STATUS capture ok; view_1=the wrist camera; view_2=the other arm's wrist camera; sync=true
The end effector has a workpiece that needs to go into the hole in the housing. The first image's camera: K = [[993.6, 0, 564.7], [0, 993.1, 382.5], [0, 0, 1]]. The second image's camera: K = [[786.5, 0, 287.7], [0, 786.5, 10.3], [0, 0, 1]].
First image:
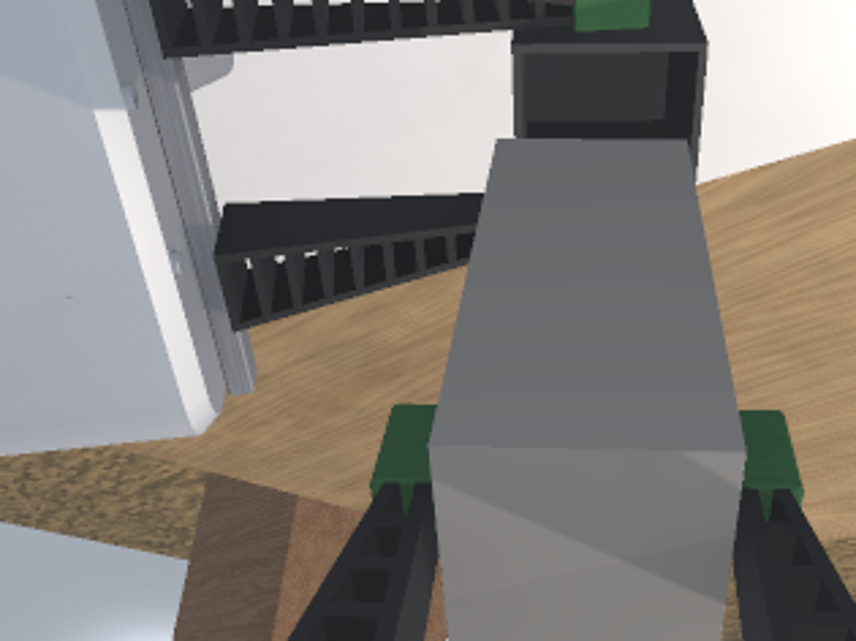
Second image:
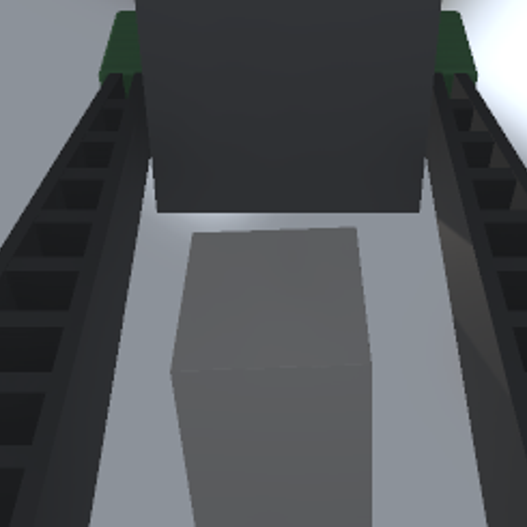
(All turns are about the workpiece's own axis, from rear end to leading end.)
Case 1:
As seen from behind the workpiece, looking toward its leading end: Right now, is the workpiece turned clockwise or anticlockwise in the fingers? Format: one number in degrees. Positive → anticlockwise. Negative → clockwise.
0
